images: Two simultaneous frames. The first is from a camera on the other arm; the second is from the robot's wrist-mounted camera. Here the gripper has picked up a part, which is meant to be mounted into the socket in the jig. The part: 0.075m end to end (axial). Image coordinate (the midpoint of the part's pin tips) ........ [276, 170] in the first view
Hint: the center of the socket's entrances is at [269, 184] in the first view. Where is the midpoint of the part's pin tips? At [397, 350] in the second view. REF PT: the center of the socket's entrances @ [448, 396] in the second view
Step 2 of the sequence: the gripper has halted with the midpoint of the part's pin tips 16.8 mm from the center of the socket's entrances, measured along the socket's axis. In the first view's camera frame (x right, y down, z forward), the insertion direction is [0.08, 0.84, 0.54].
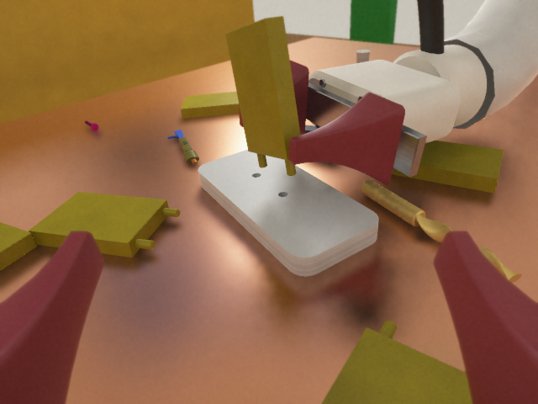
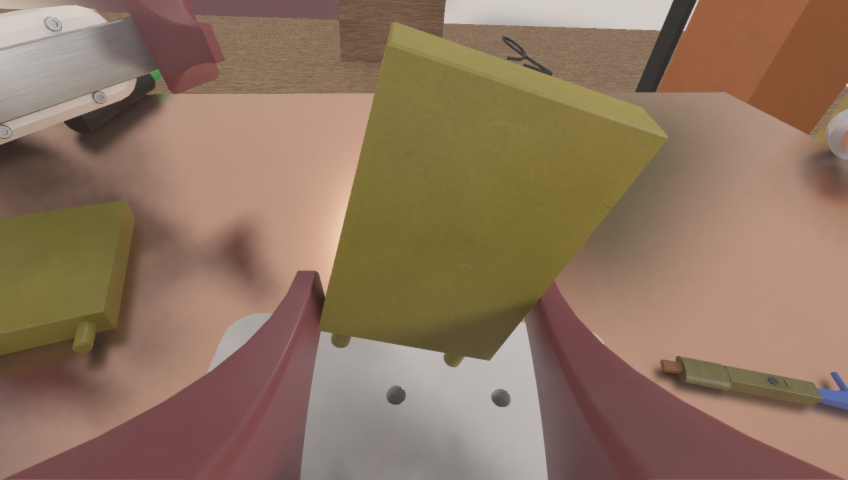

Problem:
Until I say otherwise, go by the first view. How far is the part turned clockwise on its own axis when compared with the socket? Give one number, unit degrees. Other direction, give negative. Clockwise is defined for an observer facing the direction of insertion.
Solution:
0
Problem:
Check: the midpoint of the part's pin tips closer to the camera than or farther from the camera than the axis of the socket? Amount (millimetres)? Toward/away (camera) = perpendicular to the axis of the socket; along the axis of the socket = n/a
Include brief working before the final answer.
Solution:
The first view: tip at [276, 170], socket at [269, 184]
The second view: tip at [397, 350], socket at [448, 396]
Let g be the gap along the axis, d the offset away from the first view's camera, and s the offset to the right in the first view
s ≈ 5.1 mm
In the first view it looks 7.2 mm out along the axis: 0.87 g + 0.5 d - 0.01 s = 7.2
In the second view it looks -15.7 mm across the axis (right is positive): 0.96 d - 0.26 s = -15.7
Solving: g = 16.9 mm, d = -15.0 mm
Answer: 15.0 mm closer
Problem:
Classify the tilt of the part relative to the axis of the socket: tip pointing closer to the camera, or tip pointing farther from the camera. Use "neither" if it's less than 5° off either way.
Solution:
closer
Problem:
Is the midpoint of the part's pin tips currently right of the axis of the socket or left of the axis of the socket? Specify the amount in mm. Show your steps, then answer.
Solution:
Tip at [276, 170], socket at [269, 184]
Gap along the axis ≈ 16.8 mm
Pushed straight in, it lands at [278, 196]
Its miss has a component of 8.5 px right
Scale that way ≈ 1.68 px/mm
Offset = 8.5 / 1.68 = 5.1 mm
Answer: 5.1 mm right
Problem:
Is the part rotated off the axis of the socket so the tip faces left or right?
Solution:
right
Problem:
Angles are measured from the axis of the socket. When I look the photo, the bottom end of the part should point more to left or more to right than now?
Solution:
left
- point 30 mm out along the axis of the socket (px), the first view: [265, 138]
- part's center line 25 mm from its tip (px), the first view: [269, 125]
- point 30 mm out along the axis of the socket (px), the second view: [463, 332]
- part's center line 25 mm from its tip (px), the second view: [426, 292]
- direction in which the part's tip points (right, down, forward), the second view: [-0.30, 0.70, 0.64]
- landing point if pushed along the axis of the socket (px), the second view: [395, 384]
